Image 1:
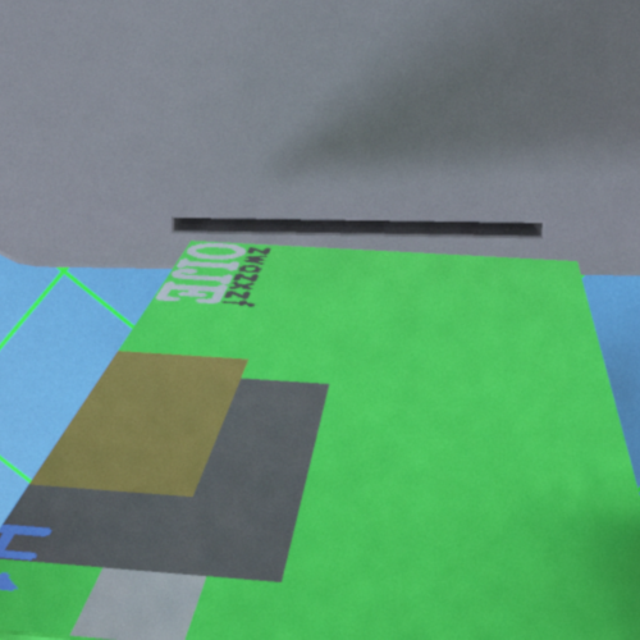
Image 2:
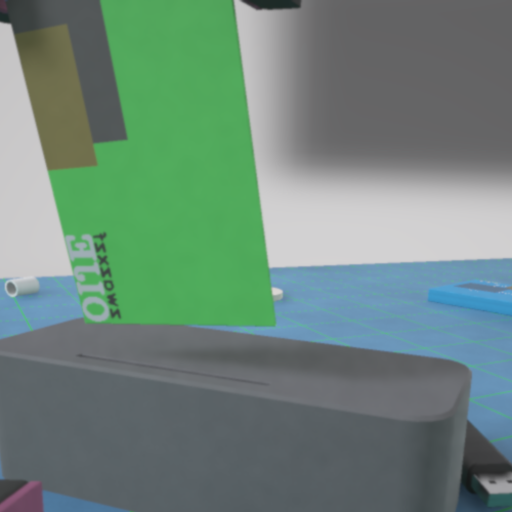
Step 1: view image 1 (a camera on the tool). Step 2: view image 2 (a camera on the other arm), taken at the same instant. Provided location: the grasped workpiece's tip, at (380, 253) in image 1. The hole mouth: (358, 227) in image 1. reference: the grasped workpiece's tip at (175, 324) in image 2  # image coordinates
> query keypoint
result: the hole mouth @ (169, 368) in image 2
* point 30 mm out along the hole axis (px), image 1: (362, 277)
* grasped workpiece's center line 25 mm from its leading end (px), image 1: (367, 323)
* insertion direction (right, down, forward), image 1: [0.01, -0.17, 0.99]
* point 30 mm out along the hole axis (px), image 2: (164, 247)
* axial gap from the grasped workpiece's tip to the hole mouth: 0.0119 m
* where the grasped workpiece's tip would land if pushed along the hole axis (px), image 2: (176, 371)
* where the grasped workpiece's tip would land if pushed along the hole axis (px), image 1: (377, 235)
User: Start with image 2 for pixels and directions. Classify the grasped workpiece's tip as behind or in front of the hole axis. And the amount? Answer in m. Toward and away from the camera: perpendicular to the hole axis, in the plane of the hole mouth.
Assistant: 0.0026 m in front
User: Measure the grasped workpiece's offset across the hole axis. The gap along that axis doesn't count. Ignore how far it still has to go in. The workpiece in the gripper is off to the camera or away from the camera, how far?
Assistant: To the camera, 2.6 mm.
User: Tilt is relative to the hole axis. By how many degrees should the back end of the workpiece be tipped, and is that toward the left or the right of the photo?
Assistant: 8°, toward the right.
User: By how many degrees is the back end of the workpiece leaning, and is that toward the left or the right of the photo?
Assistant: 8°, toward the left.
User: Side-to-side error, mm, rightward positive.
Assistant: 1.8 mm
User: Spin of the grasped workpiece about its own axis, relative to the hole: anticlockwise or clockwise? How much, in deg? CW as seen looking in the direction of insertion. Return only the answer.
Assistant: 1° clockwise
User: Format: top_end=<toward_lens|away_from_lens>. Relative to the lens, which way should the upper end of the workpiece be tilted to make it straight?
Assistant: top_end=away_from_lens
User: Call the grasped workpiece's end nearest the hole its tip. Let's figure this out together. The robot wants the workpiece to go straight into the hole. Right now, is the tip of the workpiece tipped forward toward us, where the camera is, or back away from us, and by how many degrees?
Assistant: Back away from us, 2 degrees.
